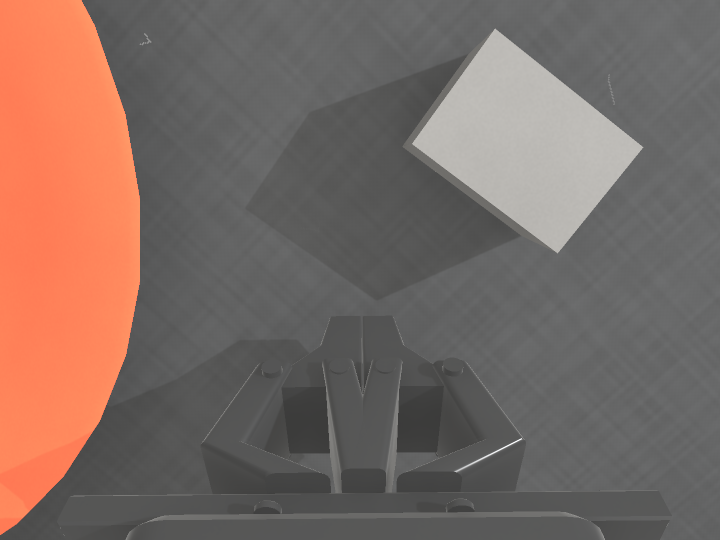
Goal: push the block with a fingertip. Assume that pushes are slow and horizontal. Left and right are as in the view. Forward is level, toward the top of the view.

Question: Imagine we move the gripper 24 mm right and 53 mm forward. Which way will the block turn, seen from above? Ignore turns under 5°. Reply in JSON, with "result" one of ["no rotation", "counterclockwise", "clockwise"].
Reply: {"result": "clockwise"}
